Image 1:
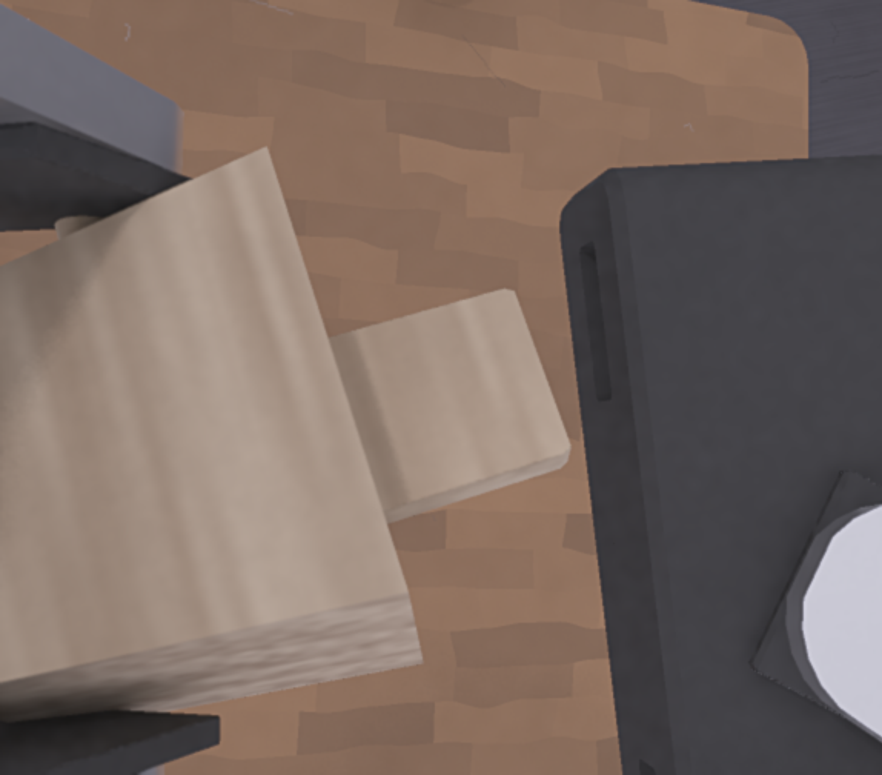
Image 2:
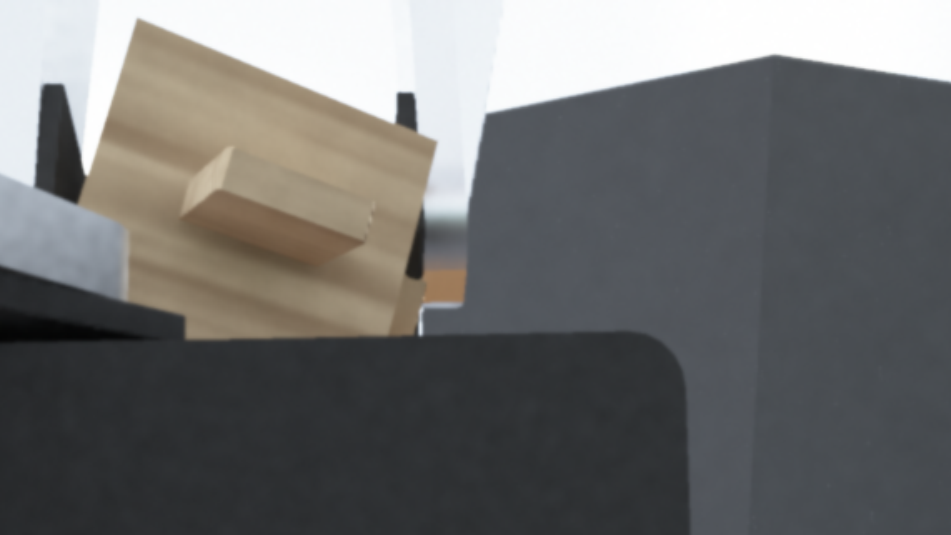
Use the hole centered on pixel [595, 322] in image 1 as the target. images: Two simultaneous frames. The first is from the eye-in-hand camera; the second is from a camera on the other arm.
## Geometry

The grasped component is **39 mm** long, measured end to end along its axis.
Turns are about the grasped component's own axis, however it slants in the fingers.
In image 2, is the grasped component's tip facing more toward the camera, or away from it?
toward
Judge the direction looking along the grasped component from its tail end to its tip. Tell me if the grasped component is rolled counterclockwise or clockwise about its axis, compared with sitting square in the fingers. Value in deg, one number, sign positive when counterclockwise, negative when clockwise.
17.1
